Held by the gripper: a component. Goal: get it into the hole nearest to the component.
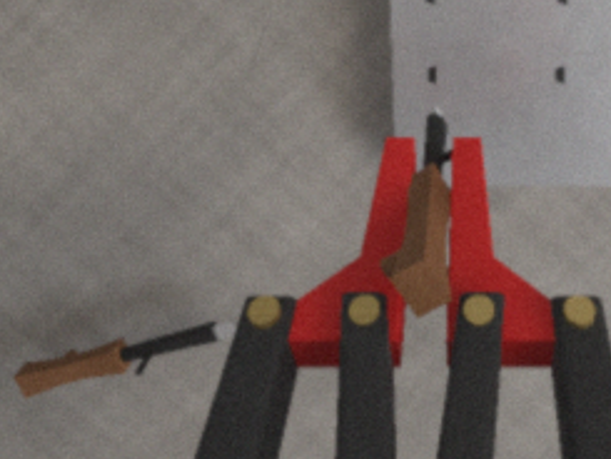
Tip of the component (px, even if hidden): (438, 114)
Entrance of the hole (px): (431, 74)
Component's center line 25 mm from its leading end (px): (432, 166)
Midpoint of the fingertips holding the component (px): (434, 152)
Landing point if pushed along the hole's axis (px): (441, 86)
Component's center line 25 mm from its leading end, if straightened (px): (431, 166)

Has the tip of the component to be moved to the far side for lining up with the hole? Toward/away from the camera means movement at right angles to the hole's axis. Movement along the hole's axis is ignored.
No

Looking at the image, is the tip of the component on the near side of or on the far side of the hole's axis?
Far side

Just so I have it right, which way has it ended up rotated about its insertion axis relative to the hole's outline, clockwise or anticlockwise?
Anticlockwise

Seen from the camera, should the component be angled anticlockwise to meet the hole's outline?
No

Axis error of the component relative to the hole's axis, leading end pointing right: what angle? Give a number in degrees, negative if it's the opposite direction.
-1

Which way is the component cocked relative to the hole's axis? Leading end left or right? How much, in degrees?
1° left
